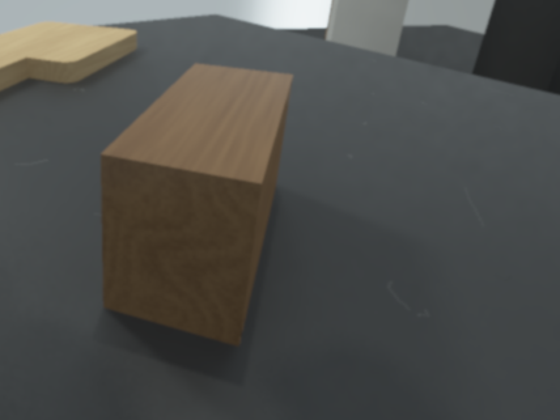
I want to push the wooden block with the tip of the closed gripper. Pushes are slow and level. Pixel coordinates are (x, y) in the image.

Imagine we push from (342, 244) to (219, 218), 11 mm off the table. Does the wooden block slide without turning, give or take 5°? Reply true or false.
false
